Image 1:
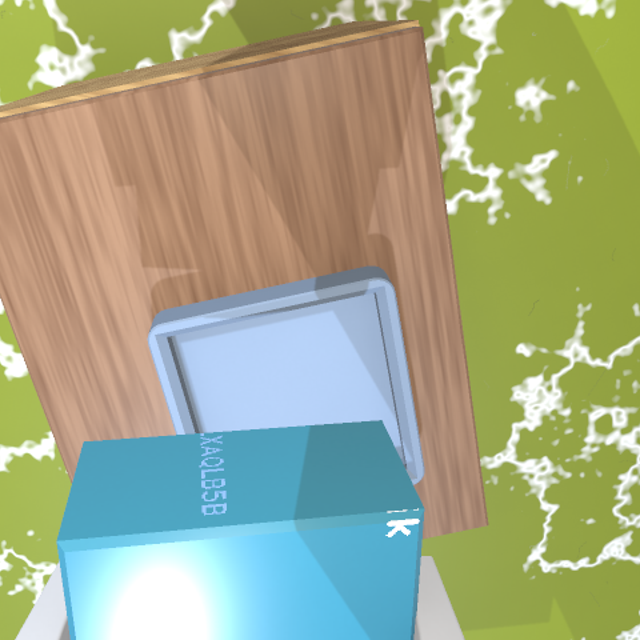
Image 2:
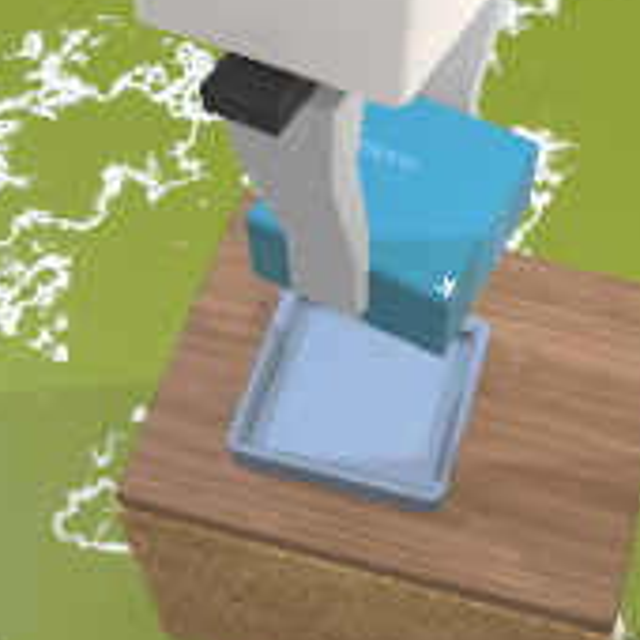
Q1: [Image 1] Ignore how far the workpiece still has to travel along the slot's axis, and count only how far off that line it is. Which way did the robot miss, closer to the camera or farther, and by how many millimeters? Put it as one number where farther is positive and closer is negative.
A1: -1.8 mm
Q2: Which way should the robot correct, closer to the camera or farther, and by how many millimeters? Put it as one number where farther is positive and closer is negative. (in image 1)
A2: +1.8 mm
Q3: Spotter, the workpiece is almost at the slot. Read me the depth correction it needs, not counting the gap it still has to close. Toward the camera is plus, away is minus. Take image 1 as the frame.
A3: -1.8 mm
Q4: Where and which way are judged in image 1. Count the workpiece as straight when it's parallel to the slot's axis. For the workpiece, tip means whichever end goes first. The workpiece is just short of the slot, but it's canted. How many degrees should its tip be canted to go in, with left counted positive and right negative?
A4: -4.3°
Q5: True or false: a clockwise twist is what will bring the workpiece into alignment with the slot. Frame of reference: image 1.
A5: False
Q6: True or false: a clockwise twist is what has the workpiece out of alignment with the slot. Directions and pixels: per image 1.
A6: True
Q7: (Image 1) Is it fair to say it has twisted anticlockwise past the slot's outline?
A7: No
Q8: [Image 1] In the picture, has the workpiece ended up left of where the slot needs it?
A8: Yes
